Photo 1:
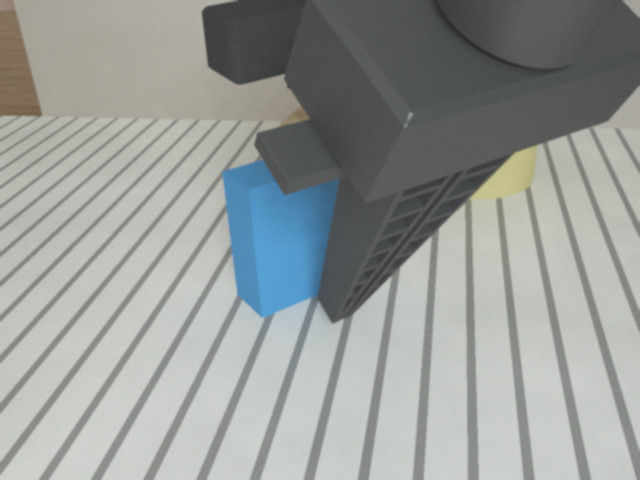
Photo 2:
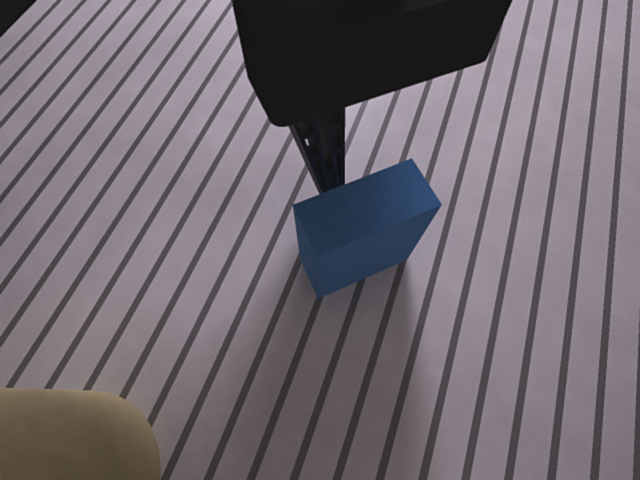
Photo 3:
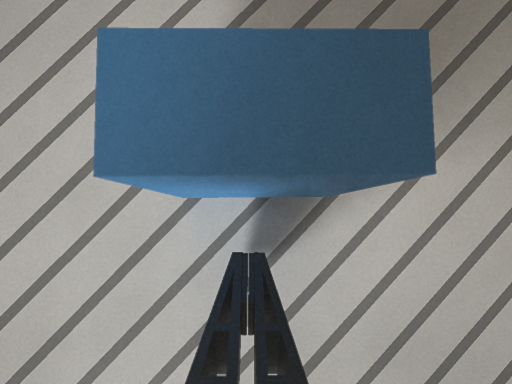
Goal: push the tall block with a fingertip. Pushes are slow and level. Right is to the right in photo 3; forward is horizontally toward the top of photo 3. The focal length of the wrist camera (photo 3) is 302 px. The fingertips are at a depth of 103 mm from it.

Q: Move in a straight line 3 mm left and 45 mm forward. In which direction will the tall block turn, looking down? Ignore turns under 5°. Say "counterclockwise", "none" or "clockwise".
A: clockwise
